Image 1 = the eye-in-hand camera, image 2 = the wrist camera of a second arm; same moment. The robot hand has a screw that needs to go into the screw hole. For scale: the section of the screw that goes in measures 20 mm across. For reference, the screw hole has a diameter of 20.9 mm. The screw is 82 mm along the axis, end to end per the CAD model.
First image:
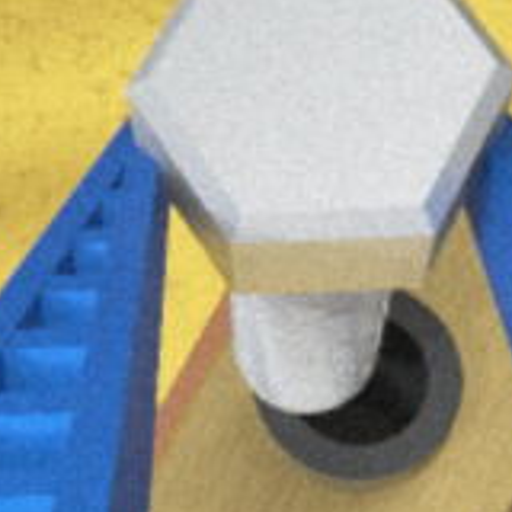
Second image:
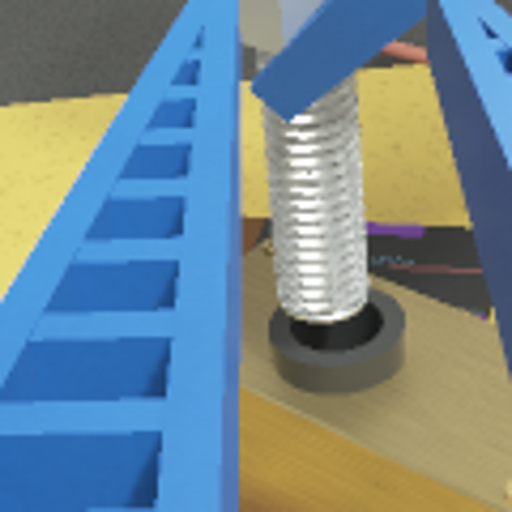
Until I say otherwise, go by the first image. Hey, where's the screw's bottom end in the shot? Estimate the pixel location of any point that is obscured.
(305, 348)
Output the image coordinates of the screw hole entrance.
(357, 377)
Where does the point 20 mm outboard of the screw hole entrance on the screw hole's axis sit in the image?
(364, 331)
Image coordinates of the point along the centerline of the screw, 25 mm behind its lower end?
(309, 286)
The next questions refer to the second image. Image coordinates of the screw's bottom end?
(323, 297)
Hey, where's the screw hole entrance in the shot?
(336, 323)
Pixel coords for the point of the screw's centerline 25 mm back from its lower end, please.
(316, 198)
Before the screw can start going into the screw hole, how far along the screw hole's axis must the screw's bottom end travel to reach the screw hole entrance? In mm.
13 mm
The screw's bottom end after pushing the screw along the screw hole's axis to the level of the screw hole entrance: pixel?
(328, 344)
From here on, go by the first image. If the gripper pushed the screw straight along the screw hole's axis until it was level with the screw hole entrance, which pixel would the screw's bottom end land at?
(304, 376)
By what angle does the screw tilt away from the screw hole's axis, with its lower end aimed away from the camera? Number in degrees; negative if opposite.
1
